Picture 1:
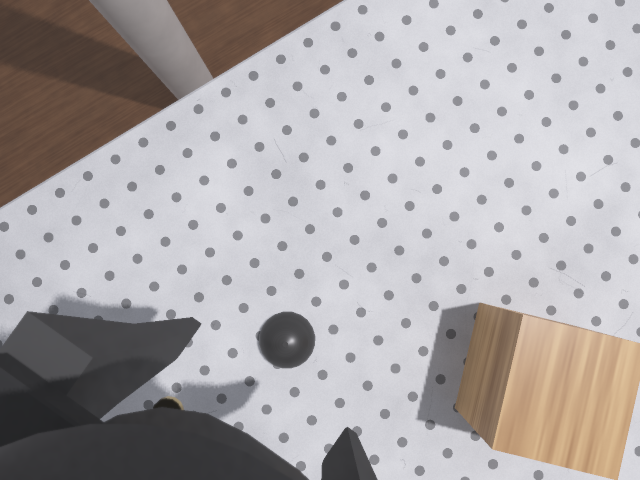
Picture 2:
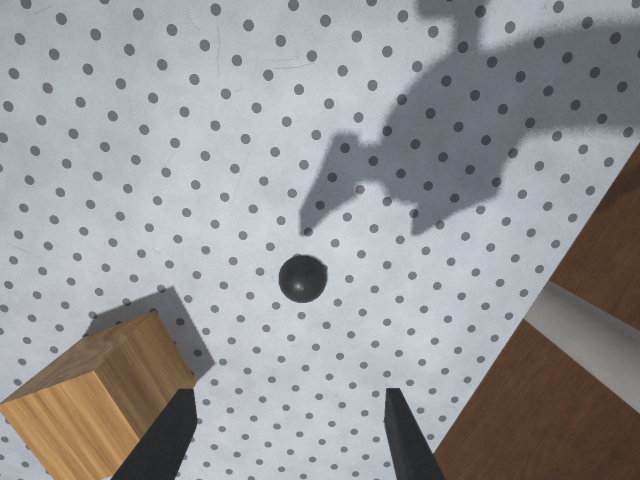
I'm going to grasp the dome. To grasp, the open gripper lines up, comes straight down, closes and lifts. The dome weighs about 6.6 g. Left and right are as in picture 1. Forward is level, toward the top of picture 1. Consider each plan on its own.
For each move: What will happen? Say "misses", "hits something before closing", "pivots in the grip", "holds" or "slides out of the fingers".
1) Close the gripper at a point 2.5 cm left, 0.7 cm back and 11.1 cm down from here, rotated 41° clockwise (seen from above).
misses
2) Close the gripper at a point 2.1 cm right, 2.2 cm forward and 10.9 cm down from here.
misses
